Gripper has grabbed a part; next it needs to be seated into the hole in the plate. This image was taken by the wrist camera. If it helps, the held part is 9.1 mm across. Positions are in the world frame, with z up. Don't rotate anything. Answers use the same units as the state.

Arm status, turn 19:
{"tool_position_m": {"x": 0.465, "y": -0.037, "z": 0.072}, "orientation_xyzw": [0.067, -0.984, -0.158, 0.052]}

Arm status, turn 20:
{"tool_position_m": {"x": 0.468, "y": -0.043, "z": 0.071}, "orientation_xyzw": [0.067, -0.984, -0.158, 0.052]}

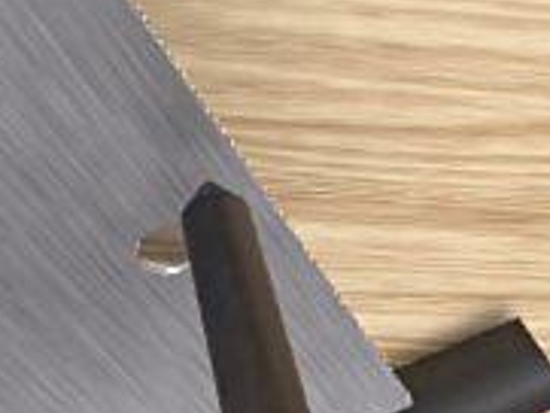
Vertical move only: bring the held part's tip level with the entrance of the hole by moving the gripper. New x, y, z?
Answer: {"x": 0.468, "y": -0.043, "z": 0.067}

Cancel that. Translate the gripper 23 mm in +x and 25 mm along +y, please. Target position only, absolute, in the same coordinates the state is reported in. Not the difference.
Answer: {"x": 0.491, "y": -0.018, "z": 0.071}

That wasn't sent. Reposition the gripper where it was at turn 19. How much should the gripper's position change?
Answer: {"x": -0.003, "y": 0.006, "z": 0.001}

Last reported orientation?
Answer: [0.067, -0.984, -0.158, 0.052]
